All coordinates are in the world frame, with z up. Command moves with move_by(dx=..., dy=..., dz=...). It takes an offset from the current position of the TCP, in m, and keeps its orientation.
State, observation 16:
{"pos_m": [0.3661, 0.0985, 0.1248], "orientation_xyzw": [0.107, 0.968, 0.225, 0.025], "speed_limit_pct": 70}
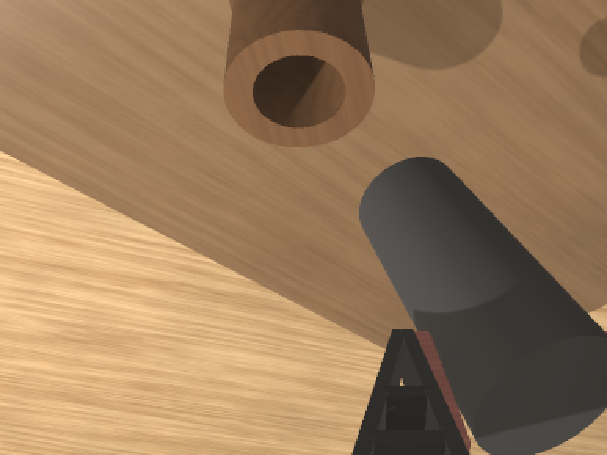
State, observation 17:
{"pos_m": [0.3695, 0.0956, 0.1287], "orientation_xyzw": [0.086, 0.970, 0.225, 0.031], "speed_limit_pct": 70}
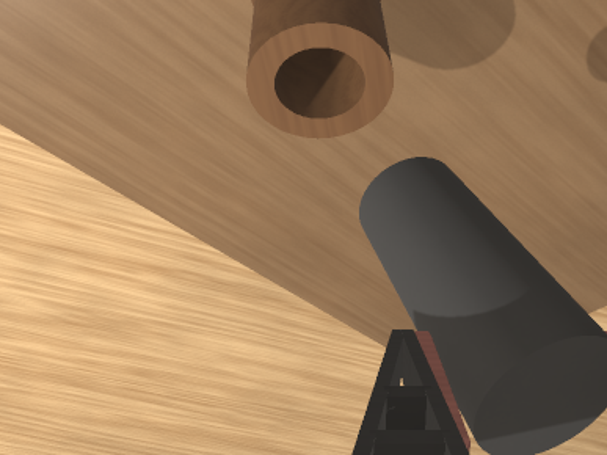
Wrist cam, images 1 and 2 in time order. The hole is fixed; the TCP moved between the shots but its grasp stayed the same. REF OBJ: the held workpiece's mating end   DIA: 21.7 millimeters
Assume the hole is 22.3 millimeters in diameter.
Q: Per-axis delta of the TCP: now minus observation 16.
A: [0.0034, -0.0029, 0.0039]
